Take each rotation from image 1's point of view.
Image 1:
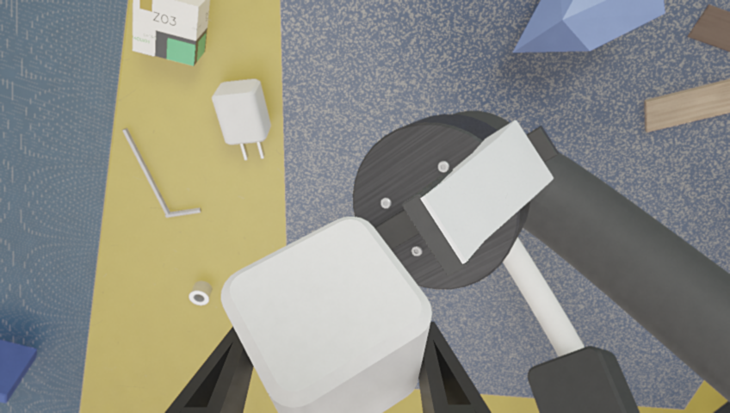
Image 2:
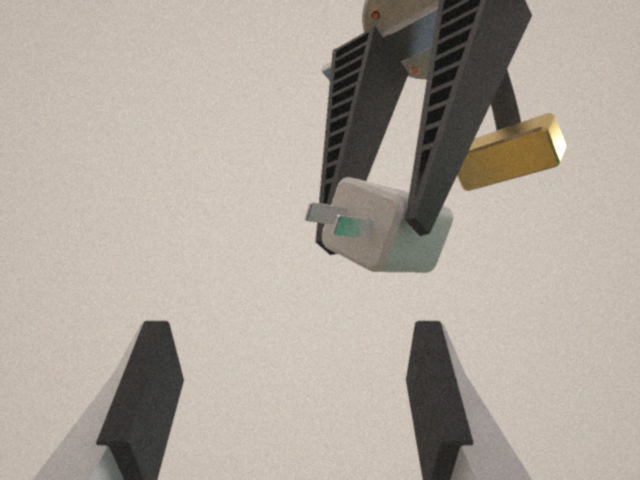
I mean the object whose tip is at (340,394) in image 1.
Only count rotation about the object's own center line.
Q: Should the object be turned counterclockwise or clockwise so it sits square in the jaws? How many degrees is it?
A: clockwise, 31°
